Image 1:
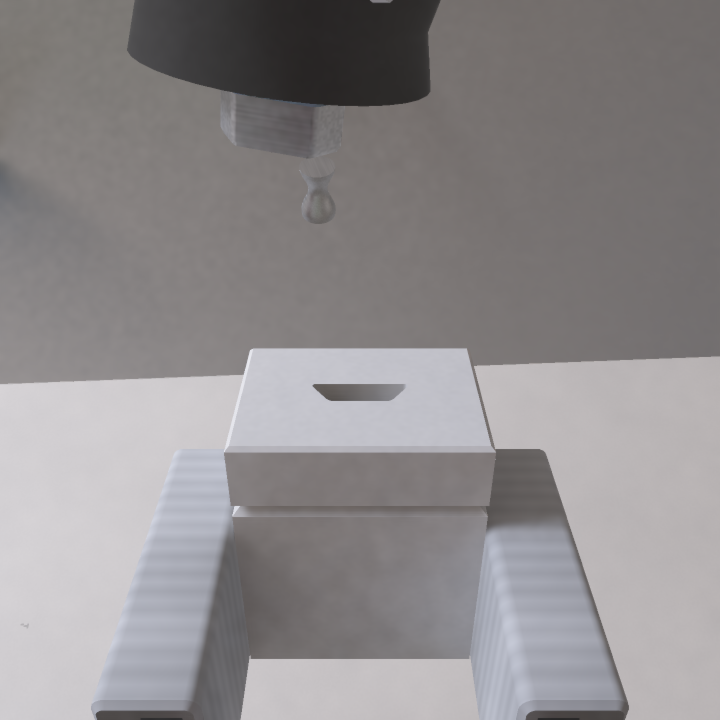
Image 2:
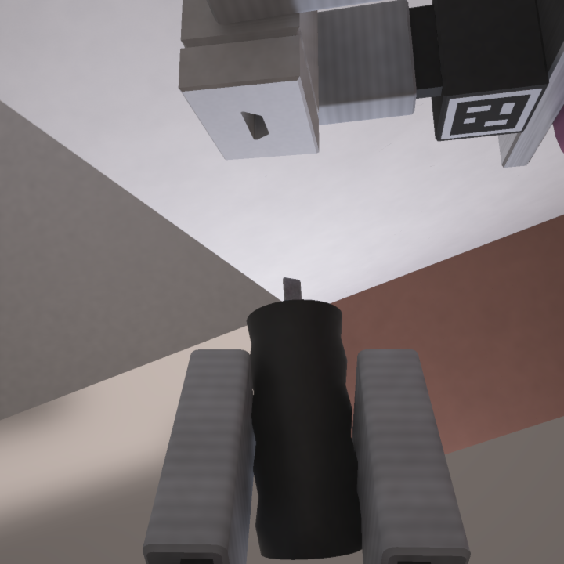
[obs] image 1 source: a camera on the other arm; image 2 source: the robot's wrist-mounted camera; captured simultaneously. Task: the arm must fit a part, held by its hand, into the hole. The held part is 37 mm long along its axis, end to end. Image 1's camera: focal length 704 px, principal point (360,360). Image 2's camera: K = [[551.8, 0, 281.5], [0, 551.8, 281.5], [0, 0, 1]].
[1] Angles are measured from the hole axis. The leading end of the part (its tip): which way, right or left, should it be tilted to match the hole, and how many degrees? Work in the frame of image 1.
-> Right, 7°

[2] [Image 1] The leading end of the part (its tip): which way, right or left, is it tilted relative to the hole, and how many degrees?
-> Left, 7°

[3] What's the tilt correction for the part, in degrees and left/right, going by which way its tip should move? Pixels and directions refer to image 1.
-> 7° right

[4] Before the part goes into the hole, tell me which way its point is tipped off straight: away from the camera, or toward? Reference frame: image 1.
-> Away

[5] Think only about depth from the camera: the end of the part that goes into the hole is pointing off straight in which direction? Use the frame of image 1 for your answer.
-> Away from the camera

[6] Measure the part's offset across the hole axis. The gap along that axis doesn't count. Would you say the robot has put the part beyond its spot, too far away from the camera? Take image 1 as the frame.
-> No

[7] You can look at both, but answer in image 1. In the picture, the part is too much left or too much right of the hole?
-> Too much left

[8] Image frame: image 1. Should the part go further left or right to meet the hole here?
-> right

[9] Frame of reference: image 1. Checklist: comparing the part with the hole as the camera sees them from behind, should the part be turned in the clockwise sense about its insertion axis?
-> No

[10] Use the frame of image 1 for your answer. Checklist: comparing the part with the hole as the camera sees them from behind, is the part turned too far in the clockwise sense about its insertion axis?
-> Yes

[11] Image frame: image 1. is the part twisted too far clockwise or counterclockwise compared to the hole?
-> clockwise
